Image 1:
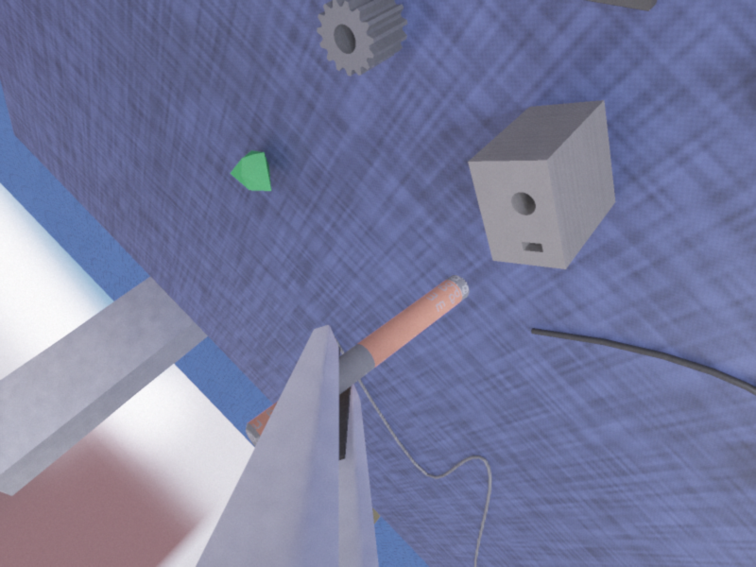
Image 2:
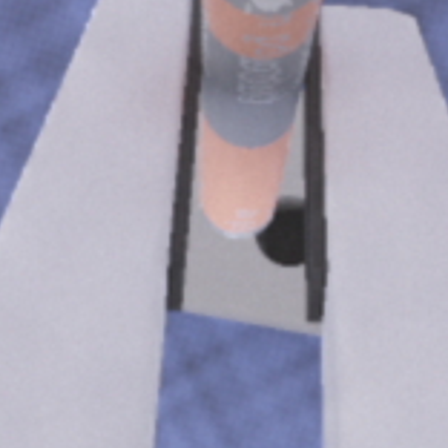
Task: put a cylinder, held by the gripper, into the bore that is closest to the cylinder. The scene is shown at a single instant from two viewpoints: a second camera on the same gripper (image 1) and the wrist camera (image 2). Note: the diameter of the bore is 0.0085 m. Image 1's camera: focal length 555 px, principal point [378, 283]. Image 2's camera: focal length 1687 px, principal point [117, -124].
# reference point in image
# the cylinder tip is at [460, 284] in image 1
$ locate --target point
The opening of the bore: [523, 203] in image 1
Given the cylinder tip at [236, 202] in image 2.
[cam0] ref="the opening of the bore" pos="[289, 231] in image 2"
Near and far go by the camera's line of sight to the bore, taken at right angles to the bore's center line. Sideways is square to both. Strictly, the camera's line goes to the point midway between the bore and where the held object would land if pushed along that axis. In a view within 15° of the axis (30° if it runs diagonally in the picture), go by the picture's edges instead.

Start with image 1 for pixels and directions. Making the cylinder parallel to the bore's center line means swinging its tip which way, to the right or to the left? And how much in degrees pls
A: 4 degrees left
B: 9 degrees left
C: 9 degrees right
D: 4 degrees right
B
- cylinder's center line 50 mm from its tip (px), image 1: [325, 385]
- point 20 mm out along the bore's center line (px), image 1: [493, 236]
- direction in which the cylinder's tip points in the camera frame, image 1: [0.72, -0.48, 0.51]
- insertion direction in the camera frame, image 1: [0.60, -0.58, 0.55]
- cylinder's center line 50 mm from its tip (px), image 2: [254, 53]
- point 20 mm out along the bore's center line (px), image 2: [278, 215]
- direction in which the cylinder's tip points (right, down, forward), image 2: [0.04, 0.38, 0.92]
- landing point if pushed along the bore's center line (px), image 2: [268, 236]
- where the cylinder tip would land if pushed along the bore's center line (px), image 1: [527, 210]
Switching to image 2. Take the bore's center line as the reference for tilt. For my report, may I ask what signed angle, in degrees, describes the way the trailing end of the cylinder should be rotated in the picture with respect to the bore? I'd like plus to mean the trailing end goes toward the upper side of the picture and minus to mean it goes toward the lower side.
-6°
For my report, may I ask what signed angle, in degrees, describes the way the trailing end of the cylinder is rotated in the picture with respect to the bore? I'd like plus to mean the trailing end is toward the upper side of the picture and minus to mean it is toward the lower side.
+6°
